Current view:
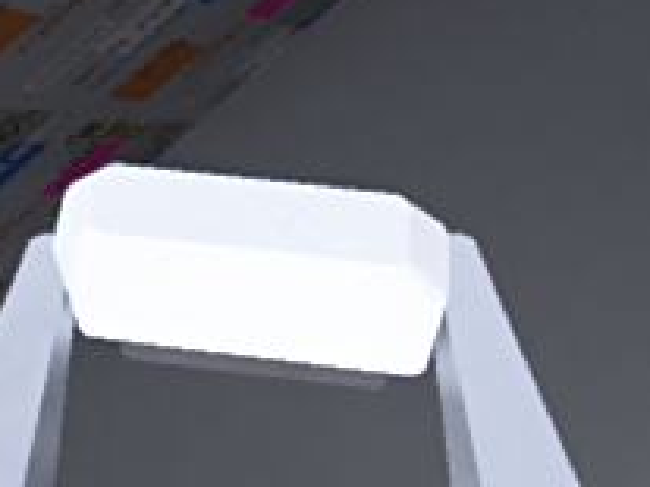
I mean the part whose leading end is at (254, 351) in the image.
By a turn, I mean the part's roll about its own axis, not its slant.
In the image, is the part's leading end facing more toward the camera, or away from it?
Away
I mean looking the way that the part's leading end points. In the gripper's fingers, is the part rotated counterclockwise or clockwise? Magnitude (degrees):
Clockwise, 6°
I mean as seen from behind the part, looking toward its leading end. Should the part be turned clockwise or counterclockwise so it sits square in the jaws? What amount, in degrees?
Counterclockwise, 6°
